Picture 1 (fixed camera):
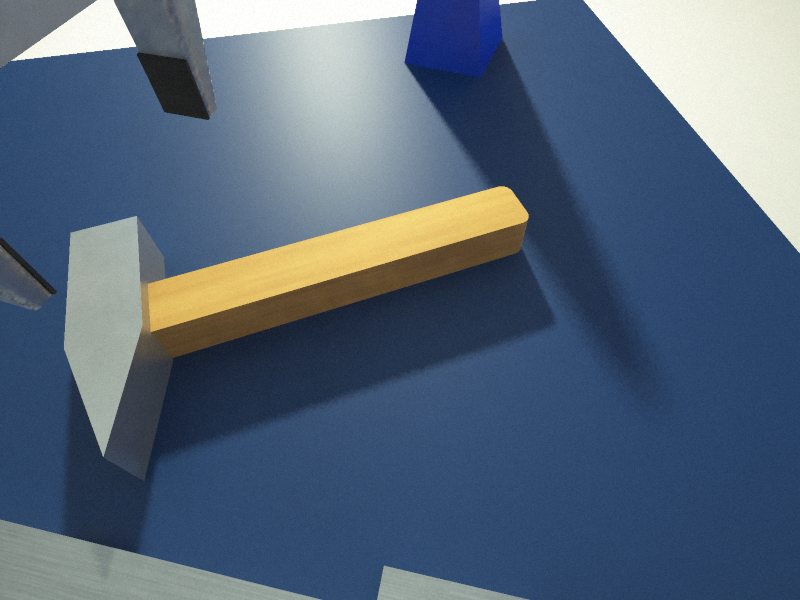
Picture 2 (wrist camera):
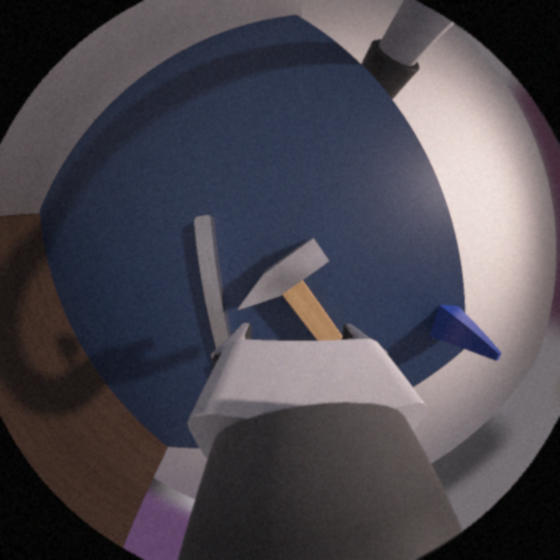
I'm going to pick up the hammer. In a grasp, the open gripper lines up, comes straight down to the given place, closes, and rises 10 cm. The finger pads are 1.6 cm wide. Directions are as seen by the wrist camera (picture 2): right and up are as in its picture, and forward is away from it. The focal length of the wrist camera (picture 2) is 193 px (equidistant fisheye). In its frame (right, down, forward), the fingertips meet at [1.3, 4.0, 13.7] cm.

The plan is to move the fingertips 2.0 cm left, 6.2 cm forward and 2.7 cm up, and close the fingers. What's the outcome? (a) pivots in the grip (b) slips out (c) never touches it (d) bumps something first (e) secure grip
d
